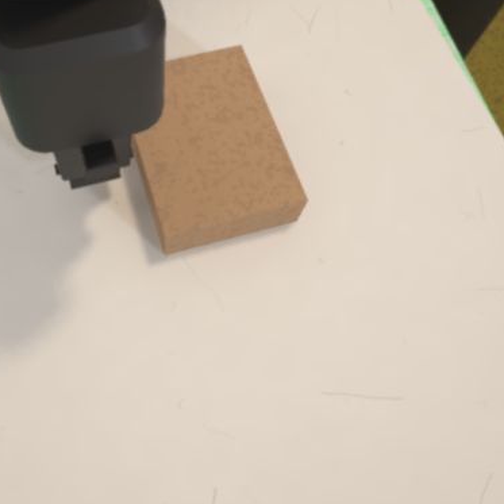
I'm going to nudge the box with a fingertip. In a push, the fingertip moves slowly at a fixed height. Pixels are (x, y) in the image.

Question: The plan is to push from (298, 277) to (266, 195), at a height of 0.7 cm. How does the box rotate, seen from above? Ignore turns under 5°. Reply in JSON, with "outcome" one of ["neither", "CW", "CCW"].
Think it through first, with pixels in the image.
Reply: In the image, it goes mostly up.
The center of mass is at (204, 145). Projected to the push's height, it's at (203, 150).
The push's line passes right of the center of mass.
Pushing up, right of the center of mass, turns it counterclockwise.
Answer: {"outcome": "CCW"}
